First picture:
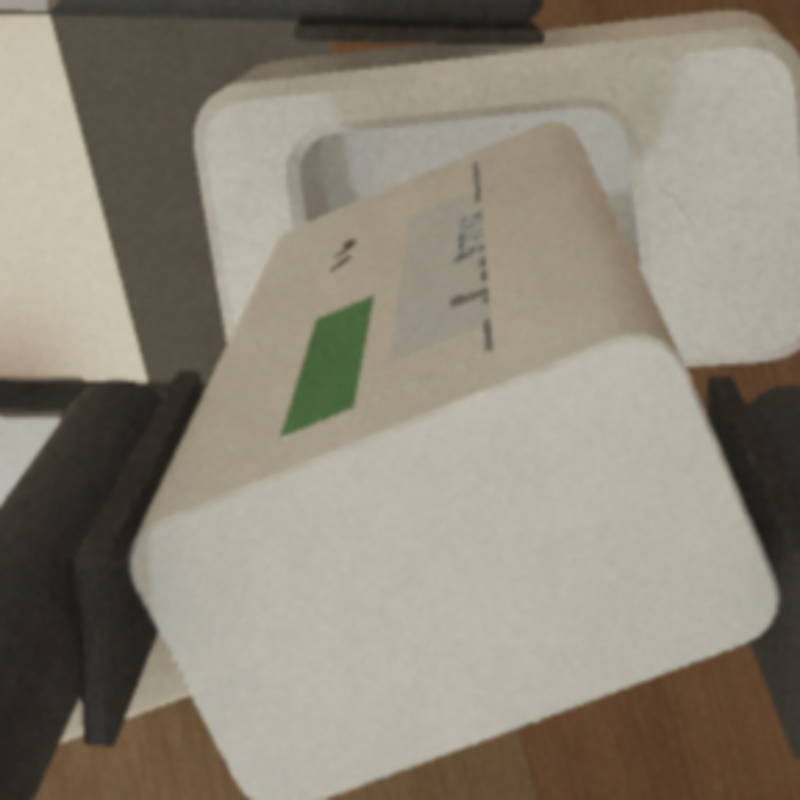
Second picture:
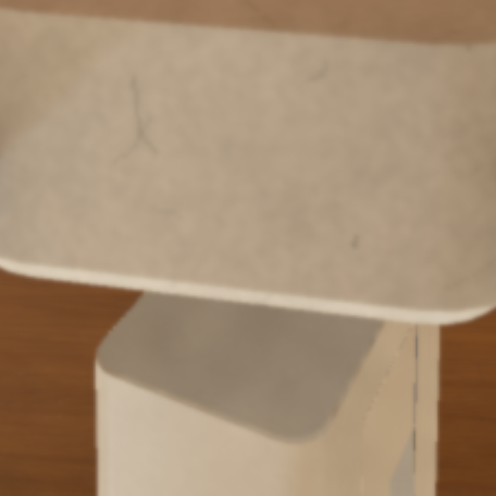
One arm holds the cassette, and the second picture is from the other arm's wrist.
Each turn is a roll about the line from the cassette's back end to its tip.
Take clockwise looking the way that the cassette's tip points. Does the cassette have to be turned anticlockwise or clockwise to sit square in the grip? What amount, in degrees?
Clockwise, 23.6 degrees
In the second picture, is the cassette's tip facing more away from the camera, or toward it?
Toward
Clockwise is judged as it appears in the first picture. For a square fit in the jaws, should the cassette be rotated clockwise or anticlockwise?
Clockwise
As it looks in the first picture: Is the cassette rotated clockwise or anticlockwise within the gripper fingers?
Anticlockwise
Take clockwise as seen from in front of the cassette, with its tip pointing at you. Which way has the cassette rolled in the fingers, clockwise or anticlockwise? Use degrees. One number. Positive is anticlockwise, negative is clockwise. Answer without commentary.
-23.6
